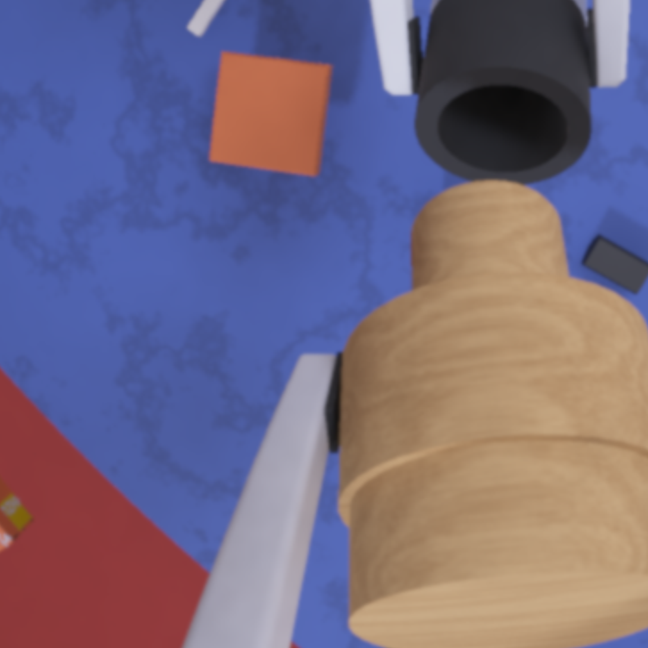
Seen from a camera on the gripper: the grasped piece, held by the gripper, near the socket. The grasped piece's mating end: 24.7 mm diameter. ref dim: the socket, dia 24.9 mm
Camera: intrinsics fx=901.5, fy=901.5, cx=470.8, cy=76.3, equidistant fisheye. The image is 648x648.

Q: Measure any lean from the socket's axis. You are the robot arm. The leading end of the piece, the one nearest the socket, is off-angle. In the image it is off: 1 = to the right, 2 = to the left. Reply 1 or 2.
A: 2
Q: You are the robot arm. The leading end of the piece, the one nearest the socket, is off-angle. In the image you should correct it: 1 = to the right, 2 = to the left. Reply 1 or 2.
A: 1
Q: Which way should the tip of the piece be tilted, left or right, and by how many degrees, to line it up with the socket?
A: Right, 7 degrees
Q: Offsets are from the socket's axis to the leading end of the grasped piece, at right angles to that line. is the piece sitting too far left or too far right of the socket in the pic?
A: too far left
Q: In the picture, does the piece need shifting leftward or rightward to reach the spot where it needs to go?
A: It needs shifting rightward.
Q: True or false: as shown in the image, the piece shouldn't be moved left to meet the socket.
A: True
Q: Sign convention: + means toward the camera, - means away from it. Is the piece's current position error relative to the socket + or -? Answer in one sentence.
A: The error is +.
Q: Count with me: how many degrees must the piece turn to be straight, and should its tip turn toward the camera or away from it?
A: 4 degrees, toward the camera.
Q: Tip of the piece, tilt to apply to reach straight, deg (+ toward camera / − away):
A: 4°
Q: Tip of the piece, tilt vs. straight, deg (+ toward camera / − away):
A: -4°
